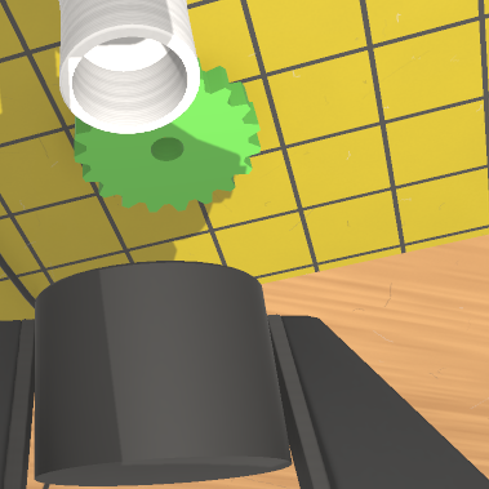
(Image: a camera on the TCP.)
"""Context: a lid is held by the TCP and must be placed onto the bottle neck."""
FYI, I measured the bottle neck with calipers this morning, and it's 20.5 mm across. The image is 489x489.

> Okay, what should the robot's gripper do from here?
Swing the lid's rear end 19.2 deg toward the camera, pivoting on its leading end. Then push it straight on.
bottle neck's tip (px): [129, 83]
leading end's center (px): [148, 297]
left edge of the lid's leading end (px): [36, 305]
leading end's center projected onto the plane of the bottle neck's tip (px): [130, 86]
